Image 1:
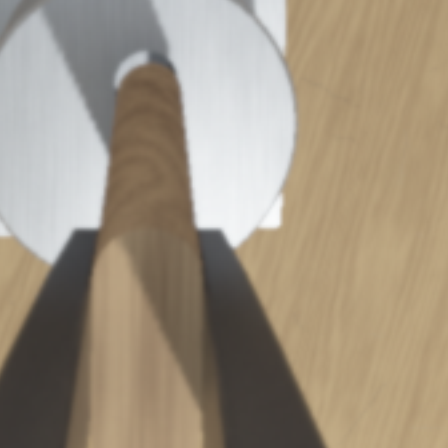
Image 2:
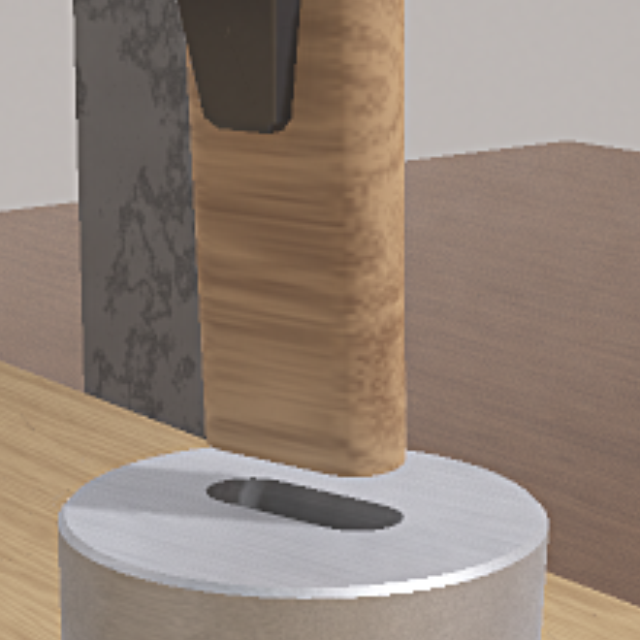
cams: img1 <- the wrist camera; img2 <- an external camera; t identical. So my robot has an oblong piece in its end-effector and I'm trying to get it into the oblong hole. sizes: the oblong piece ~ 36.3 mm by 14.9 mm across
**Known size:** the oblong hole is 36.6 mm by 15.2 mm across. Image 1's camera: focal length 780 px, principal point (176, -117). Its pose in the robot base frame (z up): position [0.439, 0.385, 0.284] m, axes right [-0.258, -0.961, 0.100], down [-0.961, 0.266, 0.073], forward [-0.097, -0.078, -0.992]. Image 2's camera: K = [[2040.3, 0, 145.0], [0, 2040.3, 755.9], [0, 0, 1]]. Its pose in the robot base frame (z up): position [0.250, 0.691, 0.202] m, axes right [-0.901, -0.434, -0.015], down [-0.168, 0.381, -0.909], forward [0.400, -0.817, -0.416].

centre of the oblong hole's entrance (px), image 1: (146, 126)
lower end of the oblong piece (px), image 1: (149, 140)
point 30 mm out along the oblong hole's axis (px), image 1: (155, 182)
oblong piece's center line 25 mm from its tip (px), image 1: (148, 191)
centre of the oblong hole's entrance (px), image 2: (302, 503)
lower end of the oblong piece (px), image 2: (303, 449)
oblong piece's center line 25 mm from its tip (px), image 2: (299, 295)
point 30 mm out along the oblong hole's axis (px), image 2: (305, 319)
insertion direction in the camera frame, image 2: [0.02, 0.91, 0.42]
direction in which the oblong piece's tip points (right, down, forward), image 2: [0.06, 0.88, 0.46]
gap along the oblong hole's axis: 9.0 mm
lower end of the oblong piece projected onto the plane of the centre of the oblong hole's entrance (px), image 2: (302, 503)
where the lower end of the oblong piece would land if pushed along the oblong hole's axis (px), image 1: (146, 125)
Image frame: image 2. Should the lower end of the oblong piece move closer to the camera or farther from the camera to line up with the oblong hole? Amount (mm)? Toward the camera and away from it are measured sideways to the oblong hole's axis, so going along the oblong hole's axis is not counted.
0.1 mm closer
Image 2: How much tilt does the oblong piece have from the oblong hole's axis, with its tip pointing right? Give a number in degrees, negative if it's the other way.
2.5
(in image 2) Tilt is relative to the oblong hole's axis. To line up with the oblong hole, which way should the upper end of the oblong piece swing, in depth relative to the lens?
Away from the lens
